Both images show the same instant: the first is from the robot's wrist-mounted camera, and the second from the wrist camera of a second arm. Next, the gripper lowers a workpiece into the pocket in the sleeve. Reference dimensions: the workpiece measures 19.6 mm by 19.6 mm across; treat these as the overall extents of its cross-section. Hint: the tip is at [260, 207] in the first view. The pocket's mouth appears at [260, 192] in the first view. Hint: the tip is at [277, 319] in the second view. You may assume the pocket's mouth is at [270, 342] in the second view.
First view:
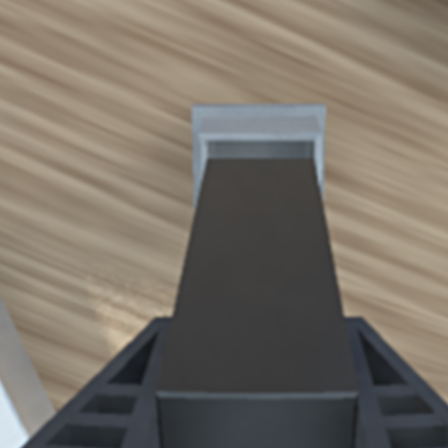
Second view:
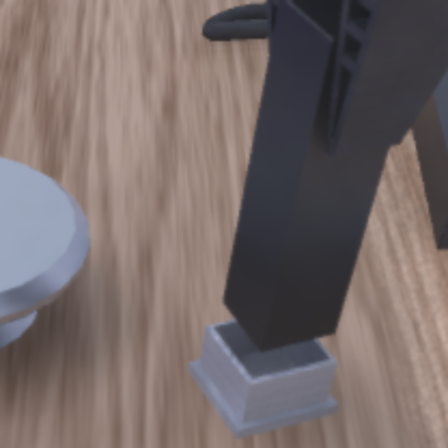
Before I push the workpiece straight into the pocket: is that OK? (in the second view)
Yes. It's lined up and straight, so push it straight in.
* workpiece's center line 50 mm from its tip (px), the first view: [258, 350]
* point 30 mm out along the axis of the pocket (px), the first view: [265, 258]
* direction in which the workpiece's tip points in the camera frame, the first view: [0.00, -0.21, 0.98]
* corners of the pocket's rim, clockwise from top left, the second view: [212, 326], [287, 309], [330, 359], [252, 378]
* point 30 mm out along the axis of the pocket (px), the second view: [293, 236]
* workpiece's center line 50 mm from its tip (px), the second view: [323, 126]
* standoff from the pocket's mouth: 7.1 mm
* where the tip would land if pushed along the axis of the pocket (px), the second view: [272, 342]
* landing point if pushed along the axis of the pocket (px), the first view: [259, 194]
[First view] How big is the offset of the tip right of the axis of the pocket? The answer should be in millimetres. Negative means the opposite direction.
-0.1
